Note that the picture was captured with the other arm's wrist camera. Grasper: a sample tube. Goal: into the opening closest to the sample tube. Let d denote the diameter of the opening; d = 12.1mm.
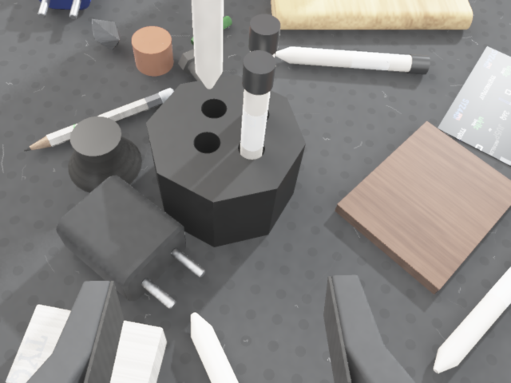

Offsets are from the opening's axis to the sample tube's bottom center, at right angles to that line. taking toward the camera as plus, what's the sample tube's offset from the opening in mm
+2.9 mm
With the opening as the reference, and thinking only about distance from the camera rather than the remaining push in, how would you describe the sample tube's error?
Closer to the camera than the target
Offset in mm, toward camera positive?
2.9 mm
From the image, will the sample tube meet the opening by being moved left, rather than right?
Yes
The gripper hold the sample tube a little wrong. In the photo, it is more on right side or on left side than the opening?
Right side
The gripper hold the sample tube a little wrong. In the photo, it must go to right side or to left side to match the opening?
Left side
